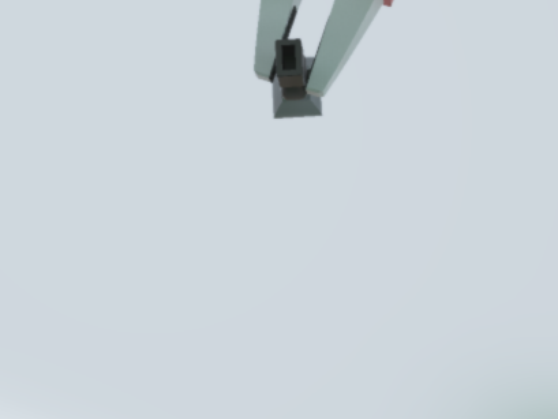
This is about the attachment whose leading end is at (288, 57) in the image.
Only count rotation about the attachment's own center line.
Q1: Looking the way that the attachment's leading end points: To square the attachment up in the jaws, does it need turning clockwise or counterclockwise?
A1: Counterclockwise
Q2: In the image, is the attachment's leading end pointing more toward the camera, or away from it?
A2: Toward
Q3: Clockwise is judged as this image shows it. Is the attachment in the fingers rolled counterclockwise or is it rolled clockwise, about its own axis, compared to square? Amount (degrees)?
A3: 21.4° counterclockwise
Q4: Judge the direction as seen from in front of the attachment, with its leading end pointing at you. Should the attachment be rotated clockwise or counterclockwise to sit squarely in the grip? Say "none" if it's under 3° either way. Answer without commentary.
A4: Clockwise
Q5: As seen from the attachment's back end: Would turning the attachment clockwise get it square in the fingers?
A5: No
